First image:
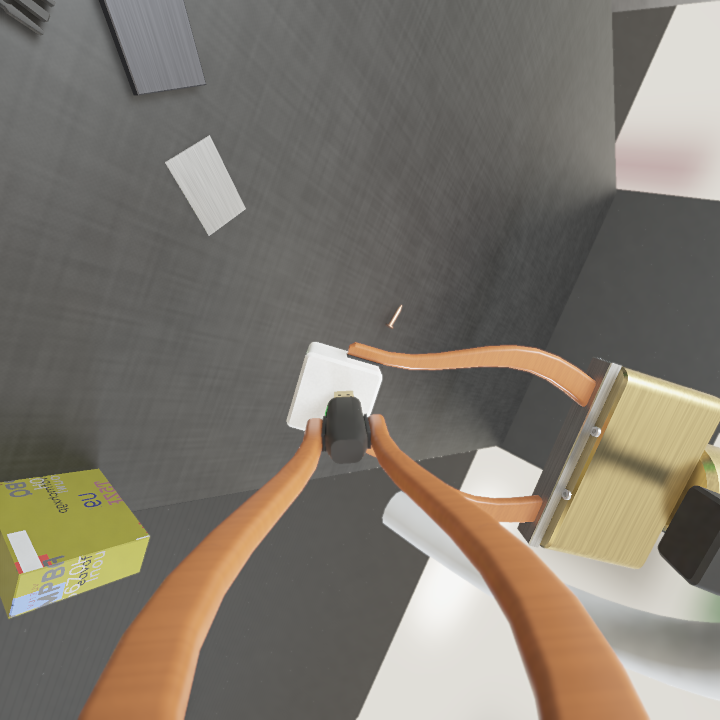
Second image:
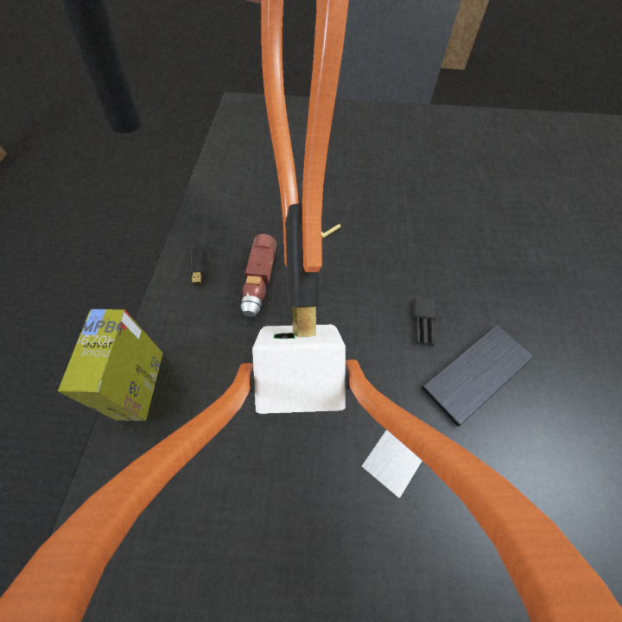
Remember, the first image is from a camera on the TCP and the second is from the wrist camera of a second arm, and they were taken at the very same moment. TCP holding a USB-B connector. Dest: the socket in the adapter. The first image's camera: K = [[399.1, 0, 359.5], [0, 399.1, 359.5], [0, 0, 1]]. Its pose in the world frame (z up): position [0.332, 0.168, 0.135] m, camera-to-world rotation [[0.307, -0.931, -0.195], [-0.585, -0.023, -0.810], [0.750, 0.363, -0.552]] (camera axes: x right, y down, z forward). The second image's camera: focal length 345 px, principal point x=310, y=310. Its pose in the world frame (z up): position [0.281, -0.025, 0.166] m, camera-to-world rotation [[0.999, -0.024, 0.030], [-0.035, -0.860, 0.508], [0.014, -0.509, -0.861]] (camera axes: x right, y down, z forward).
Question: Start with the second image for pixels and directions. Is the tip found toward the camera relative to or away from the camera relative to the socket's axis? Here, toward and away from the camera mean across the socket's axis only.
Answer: toward

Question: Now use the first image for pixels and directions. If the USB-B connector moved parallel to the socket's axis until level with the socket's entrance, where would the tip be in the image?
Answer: x=343, y=398

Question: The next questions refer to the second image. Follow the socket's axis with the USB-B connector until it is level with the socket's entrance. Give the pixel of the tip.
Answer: x=303, y=336

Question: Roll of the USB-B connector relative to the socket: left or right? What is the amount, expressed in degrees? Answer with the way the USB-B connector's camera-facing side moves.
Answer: right, 19.9 degrees

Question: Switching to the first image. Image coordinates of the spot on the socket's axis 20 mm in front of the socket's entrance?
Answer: x=335, y=433

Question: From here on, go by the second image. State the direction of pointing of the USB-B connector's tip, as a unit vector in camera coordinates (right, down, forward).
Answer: [0.02, 0.98, 0.19]

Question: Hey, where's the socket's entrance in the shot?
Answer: x=284, y=335

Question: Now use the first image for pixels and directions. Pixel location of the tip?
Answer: x=343, y=399

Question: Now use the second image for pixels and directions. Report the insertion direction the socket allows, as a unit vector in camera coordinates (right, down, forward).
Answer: [0.02, 0.98, 0.19]

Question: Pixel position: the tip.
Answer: x=303, y=334

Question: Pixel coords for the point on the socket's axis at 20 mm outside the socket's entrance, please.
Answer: x=282, y=285

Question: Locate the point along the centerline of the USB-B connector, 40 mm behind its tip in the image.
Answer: x=301, y=230

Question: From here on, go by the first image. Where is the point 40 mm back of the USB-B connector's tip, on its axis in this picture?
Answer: x=346, y=438

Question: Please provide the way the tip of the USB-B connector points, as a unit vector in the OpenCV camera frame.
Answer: [-0.06, -0.22, 0.97]

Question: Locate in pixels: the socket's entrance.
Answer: x=335, y=414
